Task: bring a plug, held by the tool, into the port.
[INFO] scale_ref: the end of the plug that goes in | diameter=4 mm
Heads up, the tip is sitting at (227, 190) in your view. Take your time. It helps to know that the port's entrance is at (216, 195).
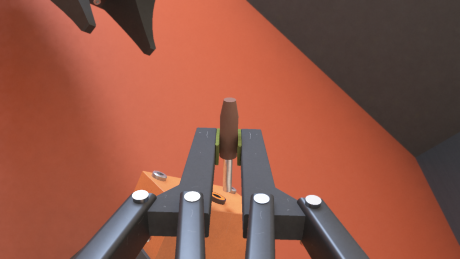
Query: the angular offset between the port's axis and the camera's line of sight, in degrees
75 deg
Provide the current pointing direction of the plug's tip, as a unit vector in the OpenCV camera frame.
[-0.03, 0.89, 0.45]
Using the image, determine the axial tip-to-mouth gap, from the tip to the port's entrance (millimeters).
5.3 mm
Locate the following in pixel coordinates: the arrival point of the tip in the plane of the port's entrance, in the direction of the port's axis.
(222, 201)
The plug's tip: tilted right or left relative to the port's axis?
right
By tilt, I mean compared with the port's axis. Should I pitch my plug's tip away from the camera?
No.
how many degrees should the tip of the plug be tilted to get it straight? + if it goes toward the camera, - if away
+24°
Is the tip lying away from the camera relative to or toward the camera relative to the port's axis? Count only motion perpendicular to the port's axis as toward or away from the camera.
toward
